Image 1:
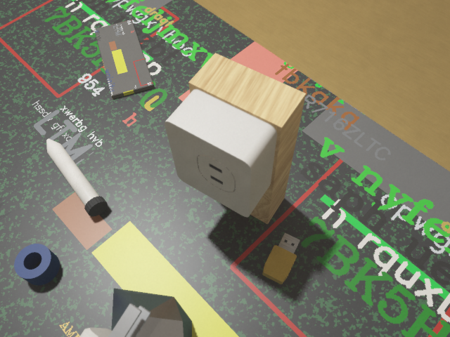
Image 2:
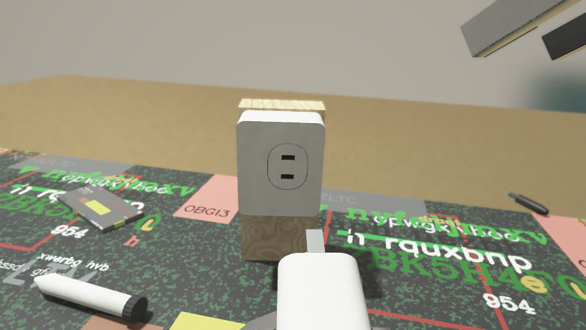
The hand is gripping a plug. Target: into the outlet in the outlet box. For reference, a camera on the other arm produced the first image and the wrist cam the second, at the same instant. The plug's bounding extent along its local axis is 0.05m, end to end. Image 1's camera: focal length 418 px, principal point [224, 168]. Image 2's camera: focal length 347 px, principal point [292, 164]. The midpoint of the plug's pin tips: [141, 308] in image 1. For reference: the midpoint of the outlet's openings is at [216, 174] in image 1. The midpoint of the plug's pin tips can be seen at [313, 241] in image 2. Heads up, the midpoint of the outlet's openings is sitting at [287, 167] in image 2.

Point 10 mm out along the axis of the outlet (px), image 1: [205, 188]
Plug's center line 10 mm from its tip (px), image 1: [128, 327]
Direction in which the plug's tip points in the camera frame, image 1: [0.52, -0.82, 0.25]
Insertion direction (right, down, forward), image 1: [0.55, -0.73, 0.42]
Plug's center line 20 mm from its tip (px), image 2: [316, 282]
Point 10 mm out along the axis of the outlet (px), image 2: [287, 173]
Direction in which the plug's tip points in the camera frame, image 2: [-0.02, -0.55, 0.83]
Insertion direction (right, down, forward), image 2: [-0.02, -0.38, 0.92]
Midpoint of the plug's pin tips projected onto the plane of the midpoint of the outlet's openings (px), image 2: [304, 167]
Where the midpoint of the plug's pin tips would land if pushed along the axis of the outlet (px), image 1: [231, 182]
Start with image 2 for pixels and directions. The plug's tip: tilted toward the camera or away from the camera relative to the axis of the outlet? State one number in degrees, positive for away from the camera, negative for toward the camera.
-11.0
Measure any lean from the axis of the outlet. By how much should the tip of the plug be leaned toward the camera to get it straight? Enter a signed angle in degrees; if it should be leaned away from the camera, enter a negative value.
-11.0°
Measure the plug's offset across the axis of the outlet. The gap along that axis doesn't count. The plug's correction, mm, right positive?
-10.2 mm
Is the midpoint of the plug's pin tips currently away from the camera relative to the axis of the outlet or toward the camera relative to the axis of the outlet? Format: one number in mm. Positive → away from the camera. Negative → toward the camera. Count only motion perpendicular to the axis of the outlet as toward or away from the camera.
+0.8
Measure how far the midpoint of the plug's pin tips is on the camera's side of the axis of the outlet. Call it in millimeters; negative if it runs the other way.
-0.8
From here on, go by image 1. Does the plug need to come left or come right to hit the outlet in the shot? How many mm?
Left, 9.6 mm
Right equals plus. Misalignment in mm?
9.6 mm
